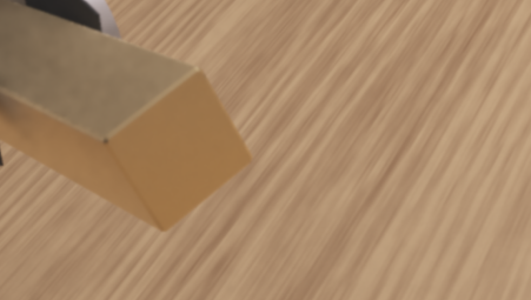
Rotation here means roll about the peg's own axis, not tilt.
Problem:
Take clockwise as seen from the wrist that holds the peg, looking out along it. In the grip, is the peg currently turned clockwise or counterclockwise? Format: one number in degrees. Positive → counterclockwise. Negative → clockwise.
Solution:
-14.2
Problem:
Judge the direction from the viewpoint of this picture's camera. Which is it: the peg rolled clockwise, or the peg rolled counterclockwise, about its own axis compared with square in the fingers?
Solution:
counterclockwise
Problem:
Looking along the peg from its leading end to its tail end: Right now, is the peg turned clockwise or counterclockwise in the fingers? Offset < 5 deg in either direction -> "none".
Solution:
counterclockwise
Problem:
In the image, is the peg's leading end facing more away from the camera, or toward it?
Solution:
toward
